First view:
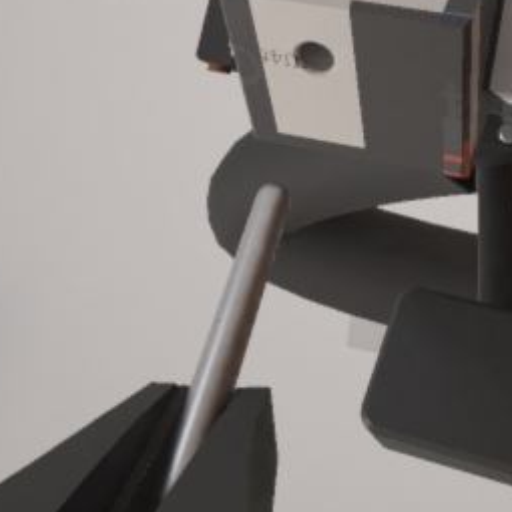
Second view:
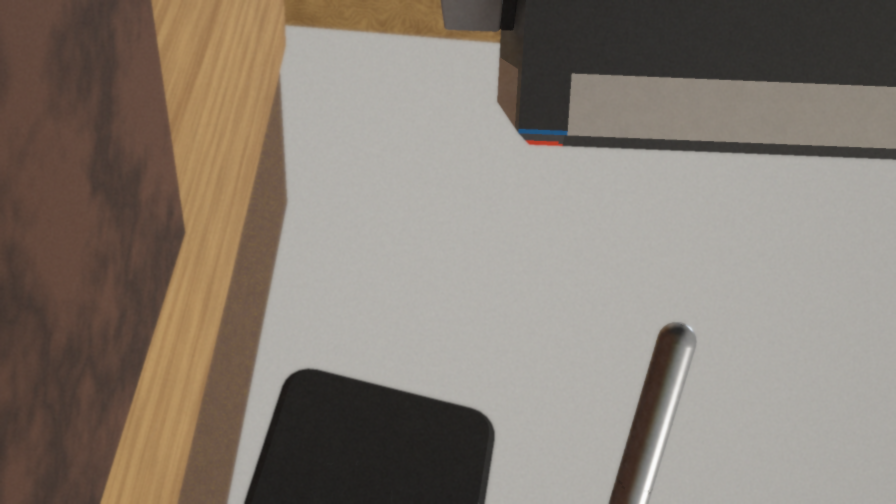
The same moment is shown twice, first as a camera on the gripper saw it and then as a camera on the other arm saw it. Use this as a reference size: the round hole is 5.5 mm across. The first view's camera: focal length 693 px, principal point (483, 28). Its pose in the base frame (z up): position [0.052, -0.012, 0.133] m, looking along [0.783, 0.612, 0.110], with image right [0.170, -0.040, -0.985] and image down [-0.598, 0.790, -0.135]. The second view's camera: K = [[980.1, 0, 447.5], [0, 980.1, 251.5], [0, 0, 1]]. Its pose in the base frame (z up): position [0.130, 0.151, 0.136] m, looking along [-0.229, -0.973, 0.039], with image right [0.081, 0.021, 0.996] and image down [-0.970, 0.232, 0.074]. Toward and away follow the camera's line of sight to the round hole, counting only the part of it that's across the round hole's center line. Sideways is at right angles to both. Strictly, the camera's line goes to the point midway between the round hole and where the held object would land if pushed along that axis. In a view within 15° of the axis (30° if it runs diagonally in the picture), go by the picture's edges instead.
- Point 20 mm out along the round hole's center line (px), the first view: (247, 165)
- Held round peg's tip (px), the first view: (277, 187)
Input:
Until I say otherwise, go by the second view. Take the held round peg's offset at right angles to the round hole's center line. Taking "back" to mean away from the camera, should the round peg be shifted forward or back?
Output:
back
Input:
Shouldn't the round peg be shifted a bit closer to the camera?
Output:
No
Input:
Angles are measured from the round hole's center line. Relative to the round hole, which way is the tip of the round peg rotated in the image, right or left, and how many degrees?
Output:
Right, 10 degrees
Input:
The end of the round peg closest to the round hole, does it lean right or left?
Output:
It leans right.
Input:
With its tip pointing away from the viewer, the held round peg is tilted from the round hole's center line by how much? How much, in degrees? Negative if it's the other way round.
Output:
3
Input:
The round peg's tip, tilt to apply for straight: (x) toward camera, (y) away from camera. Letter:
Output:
x
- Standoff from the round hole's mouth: 19.5 mm
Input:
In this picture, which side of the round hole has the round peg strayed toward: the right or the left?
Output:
It has strayed toward the left.
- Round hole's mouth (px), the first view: (314, 58)
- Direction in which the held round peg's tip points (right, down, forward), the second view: [0.23, -0.95, -0.22]
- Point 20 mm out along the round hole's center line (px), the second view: (701, 318)
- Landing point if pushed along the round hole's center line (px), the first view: (337, 82)
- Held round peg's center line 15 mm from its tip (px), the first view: (240, 302)
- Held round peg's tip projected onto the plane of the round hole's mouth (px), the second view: (701, 132)
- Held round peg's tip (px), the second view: (682, 323)
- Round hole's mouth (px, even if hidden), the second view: (721, 129)
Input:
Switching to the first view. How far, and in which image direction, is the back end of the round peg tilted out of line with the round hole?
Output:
10° to the right
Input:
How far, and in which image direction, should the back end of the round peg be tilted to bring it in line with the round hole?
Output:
10° to the left
